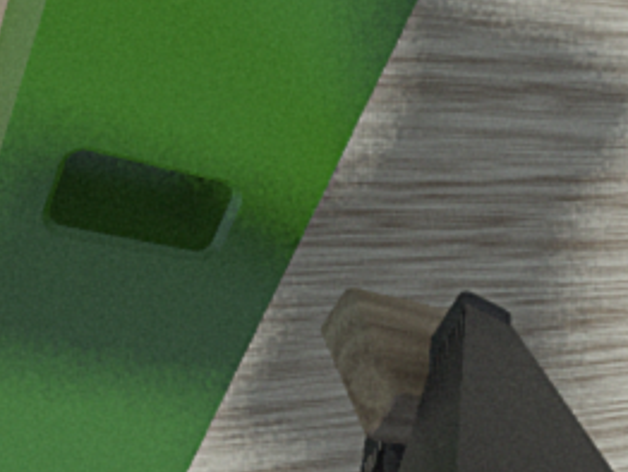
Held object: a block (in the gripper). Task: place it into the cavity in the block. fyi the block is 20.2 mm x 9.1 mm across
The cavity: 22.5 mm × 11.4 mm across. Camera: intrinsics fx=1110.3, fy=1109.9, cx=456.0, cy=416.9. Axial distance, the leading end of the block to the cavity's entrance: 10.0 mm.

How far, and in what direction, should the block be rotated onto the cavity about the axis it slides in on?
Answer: 2 degrees counterclockwise
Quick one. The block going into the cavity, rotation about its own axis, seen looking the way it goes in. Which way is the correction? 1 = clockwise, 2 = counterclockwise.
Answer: 2
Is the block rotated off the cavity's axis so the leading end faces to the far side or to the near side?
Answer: near side
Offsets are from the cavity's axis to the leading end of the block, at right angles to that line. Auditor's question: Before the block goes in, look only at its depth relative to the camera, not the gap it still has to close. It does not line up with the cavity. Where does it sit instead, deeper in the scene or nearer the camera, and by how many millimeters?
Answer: Deeper in the scene, 28.6 mm
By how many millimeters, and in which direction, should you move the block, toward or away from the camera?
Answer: 28.6 mm toward the camera
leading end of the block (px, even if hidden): (388, 319)
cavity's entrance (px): (145, 208)
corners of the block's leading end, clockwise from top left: (347, 286), (453, 311), (425, 349), (320, 328)
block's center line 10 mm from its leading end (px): (411, 367)
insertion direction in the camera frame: [-0.40, -0.67, 0.62]
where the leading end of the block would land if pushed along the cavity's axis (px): (364, 279)
